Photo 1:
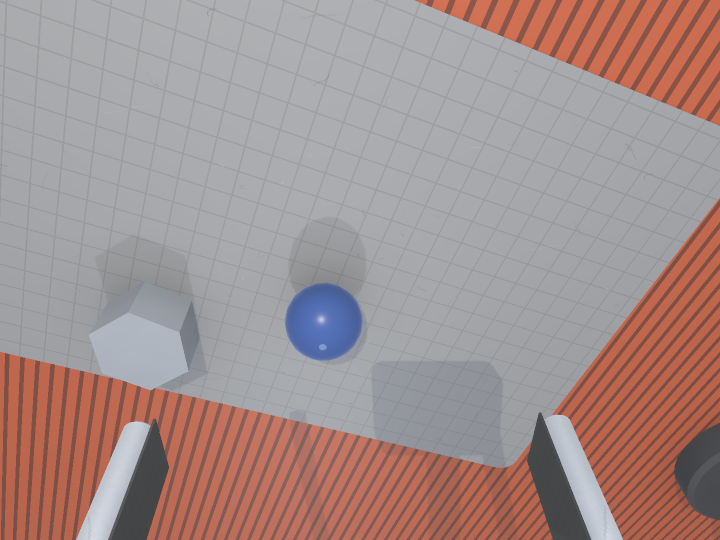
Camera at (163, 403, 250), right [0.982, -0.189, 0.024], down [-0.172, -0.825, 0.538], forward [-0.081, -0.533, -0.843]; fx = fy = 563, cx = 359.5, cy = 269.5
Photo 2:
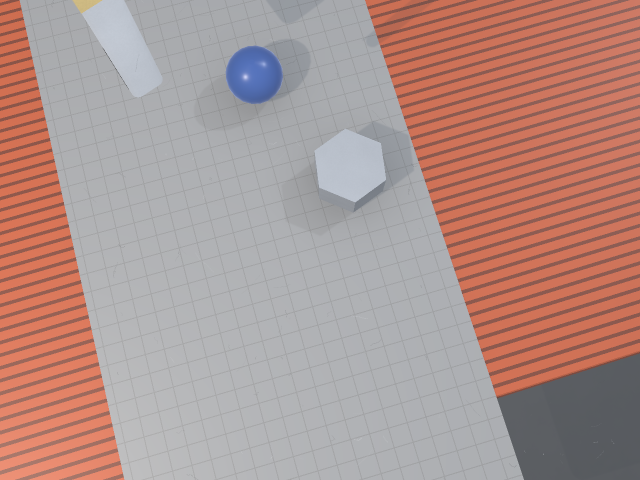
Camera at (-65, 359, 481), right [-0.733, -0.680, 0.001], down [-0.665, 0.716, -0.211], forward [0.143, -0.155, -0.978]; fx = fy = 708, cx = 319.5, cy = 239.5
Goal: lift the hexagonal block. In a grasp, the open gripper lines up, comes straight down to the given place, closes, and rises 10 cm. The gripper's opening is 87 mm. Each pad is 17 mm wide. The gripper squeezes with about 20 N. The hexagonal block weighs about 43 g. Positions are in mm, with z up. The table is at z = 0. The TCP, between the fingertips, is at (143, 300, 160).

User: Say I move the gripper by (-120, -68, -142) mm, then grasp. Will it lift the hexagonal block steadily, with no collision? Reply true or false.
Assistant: true
